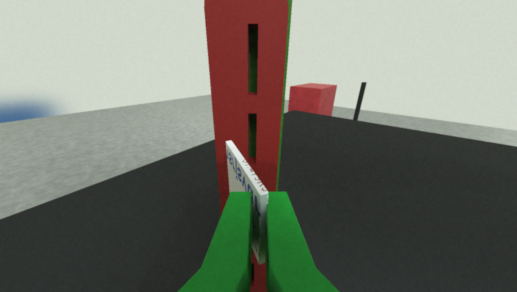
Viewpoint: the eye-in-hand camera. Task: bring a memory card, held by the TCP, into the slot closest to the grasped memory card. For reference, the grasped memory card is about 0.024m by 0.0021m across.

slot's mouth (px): (252, 140)
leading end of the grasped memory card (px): (230, 168)
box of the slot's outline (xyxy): [248, 113, 256, 164]
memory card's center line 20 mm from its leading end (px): (247, 201)
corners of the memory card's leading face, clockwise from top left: (225, 141), (231, 140), (234, 192), (229, 193)
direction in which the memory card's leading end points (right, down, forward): [-0.38, -0.39, 0.84]
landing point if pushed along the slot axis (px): (235, 149)

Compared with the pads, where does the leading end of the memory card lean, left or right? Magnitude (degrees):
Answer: 22 degrees left

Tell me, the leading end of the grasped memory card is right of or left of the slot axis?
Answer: left

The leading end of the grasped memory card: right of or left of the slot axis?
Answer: left

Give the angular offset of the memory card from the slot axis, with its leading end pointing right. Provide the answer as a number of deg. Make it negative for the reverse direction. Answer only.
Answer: -22

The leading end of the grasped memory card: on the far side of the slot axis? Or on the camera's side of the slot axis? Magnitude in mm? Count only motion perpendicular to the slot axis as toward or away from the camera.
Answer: 6.2 mm to the far side

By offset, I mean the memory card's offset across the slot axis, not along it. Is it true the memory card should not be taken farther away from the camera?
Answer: Yes
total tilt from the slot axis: 23 degrees
